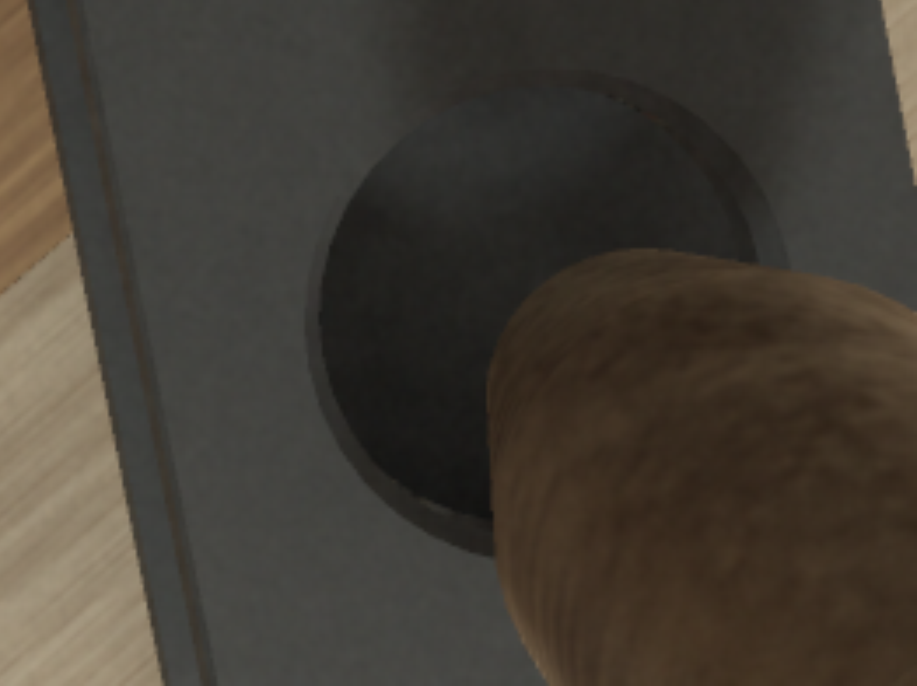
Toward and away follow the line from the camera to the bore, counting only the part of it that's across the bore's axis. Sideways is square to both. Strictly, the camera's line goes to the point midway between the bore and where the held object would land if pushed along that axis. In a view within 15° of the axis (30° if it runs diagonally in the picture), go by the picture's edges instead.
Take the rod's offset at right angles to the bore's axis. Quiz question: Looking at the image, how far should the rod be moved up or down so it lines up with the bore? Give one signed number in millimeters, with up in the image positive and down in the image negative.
+1 mm

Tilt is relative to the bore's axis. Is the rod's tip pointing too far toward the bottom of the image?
No

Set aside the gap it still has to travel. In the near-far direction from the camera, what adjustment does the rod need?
Move it nearer the camera.
